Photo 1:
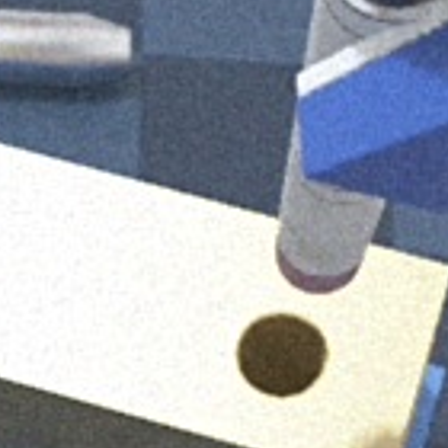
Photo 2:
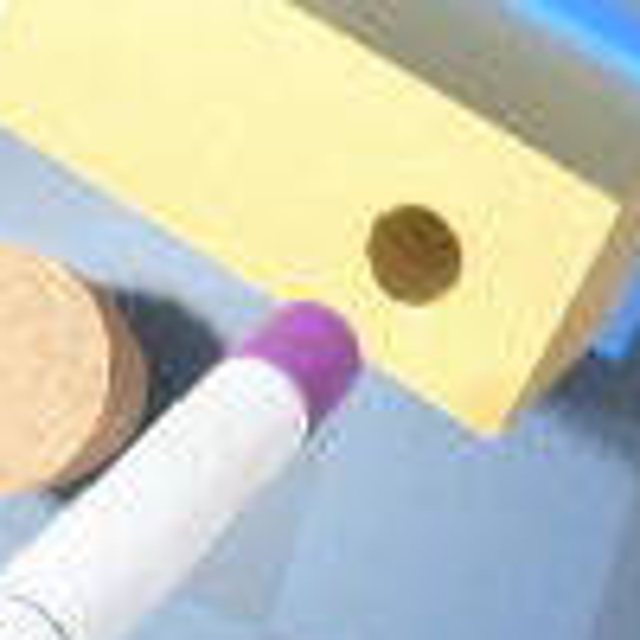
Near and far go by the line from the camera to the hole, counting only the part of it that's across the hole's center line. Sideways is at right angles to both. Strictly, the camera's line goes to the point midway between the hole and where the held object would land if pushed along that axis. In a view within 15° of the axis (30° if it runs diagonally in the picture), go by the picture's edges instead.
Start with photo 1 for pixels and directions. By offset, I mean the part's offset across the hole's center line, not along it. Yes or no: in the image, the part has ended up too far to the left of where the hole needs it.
No
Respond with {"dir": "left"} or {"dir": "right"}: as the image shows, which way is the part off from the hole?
{"dir": "right"}
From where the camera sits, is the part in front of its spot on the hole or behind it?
behind
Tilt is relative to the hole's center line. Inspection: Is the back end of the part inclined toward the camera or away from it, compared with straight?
The back end is inclined 10° toward the camera.
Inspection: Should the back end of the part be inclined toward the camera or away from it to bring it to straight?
The back end should be inclined 10° away from the camera.
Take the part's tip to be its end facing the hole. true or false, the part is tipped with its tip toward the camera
false
